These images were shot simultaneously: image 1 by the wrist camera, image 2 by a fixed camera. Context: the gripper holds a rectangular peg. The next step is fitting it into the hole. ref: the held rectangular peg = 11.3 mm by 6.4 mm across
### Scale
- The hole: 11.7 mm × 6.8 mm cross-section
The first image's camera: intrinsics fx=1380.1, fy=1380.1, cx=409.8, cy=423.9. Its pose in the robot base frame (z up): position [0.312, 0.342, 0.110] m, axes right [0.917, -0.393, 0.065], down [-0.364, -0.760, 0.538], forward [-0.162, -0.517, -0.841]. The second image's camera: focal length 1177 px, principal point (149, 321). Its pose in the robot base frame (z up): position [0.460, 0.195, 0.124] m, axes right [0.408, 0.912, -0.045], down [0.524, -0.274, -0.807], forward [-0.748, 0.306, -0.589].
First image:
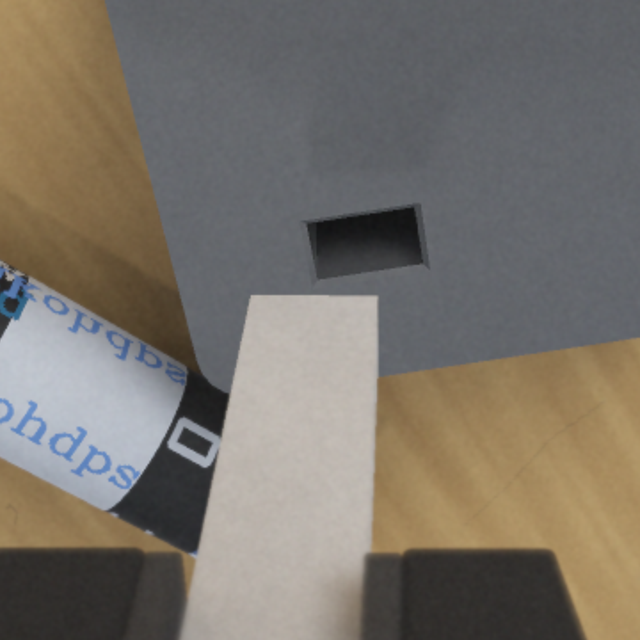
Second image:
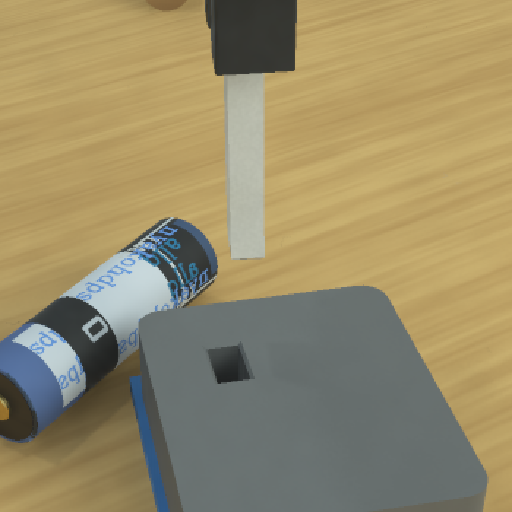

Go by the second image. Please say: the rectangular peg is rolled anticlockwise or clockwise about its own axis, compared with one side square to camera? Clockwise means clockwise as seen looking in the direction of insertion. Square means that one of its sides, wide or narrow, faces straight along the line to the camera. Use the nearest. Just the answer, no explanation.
Anticlockwise
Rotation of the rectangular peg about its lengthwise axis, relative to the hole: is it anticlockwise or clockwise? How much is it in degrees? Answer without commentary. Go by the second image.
Clockwise, 8°
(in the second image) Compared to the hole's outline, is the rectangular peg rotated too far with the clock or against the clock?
with
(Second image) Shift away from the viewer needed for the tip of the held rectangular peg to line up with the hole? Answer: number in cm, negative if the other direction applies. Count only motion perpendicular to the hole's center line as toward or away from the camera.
-0.57
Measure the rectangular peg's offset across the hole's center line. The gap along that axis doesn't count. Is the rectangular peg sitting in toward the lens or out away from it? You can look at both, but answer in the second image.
out
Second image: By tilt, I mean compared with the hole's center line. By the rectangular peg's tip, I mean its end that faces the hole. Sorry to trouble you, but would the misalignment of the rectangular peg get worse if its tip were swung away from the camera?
No
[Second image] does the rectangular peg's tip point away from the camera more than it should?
no
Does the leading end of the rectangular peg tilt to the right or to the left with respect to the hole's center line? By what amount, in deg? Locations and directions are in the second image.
Right, 1°
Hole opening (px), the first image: (365, 246)
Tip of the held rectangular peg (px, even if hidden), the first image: (315, 323)
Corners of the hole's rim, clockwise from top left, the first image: (306, 226), (415, 209), (423, 266), (317, 282)
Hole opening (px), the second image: (228, 361)
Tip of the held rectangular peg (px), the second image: (245, 246)
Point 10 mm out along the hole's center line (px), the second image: (227, 322)
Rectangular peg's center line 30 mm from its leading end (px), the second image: (243, 102)
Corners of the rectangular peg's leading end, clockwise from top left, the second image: (230, 235), (256, 233), (261, 258), (233, 260)
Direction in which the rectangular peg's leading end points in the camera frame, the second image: [0.06, 0.84, 0.54]
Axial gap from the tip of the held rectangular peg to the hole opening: 2.44 cm
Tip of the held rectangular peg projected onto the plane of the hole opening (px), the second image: (245, 344)
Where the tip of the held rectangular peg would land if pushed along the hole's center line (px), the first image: (314, 214)
